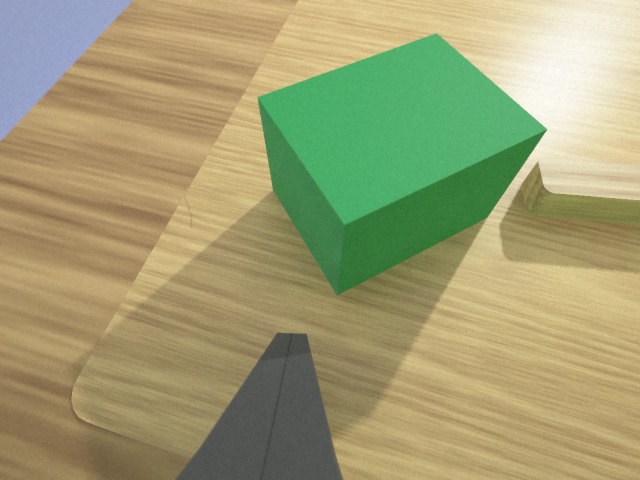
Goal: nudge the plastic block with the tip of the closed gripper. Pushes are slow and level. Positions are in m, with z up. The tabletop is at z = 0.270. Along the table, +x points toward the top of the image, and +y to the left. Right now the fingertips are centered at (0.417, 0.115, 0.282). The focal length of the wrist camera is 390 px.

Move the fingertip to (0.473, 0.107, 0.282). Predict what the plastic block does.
It slides, and turns clockwise by about 15° (seen from above).
